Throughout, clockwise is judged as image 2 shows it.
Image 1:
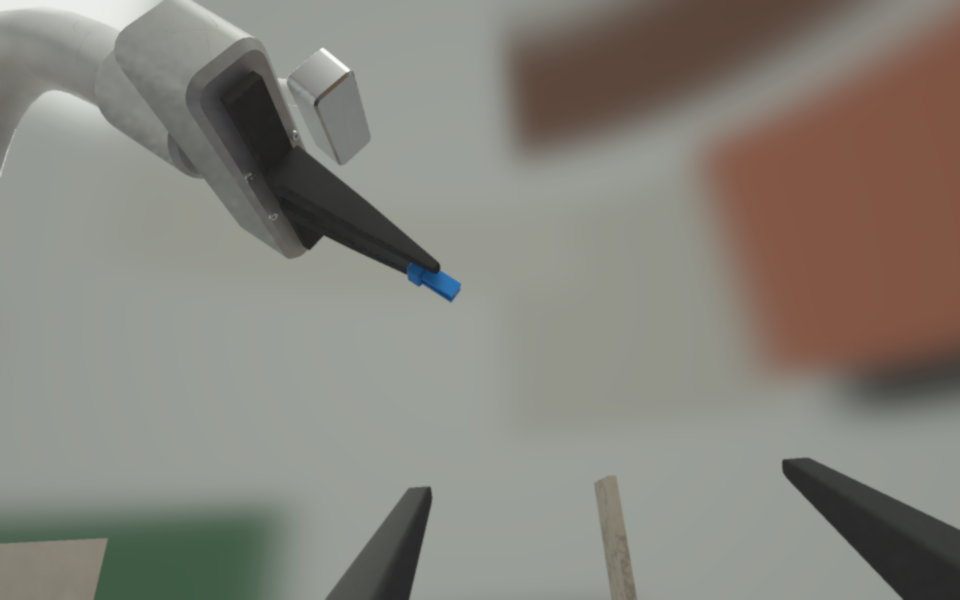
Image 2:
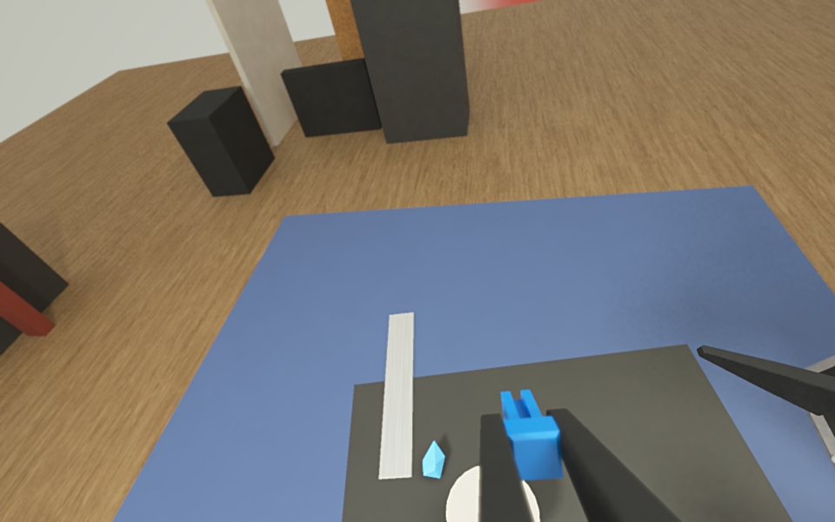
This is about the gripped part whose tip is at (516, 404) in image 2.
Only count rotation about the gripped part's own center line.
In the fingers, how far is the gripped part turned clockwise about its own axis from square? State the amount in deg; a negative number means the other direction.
0
